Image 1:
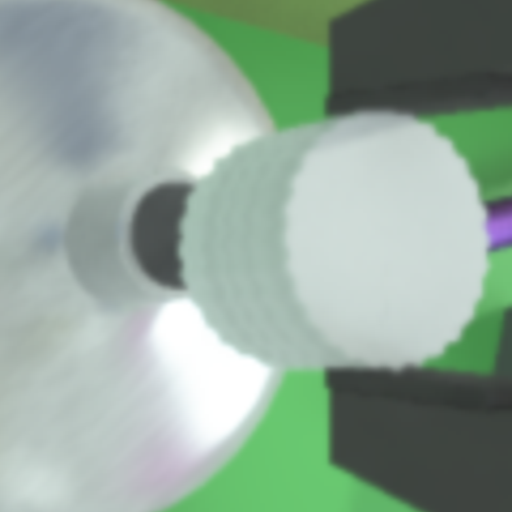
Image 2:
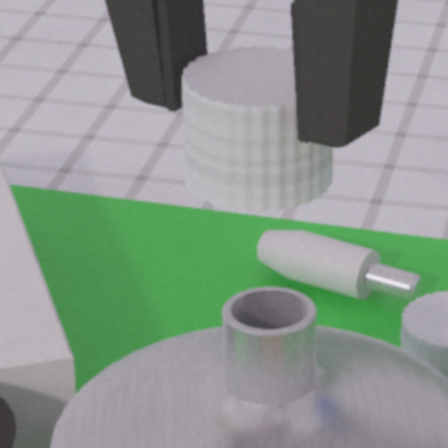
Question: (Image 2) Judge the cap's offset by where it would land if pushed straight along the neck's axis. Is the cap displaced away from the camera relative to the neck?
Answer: Yes
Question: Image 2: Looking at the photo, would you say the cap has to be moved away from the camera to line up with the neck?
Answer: No
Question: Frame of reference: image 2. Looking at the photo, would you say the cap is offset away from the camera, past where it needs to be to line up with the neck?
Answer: Yes
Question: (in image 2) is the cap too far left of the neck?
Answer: yes
